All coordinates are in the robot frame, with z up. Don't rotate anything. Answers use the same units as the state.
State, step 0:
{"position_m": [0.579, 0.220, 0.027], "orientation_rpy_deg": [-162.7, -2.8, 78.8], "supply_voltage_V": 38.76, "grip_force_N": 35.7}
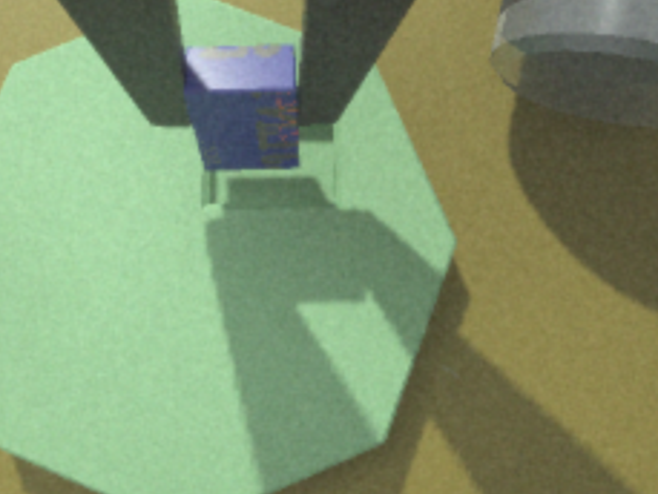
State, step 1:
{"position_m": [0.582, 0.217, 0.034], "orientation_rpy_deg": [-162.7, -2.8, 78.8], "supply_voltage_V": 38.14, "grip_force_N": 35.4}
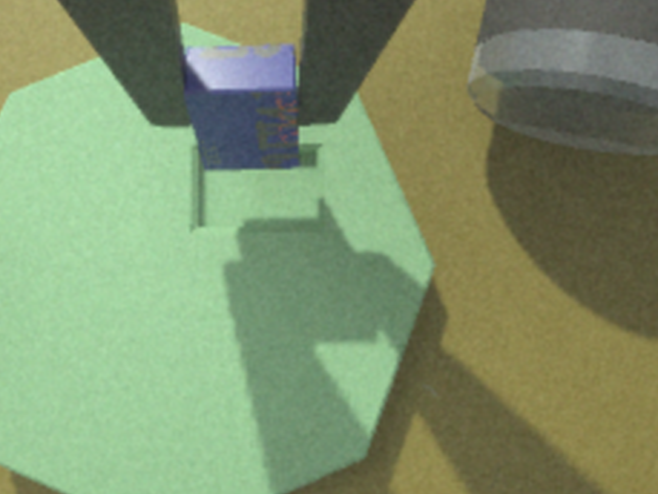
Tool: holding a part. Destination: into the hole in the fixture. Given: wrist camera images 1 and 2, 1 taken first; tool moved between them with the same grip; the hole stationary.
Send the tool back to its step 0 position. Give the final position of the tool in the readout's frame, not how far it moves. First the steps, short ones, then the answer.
Now at [0.582, 0.217, 0.034]
Move by [-0.003, 0.003, -0.007]
x: 0.582 - 0.003 = 0.579
y: 0.217 + 0.003 = 0.220
z: 0.034 - 0.007 = 0.027
Final answer: [0.579, 0.220, 0.027]
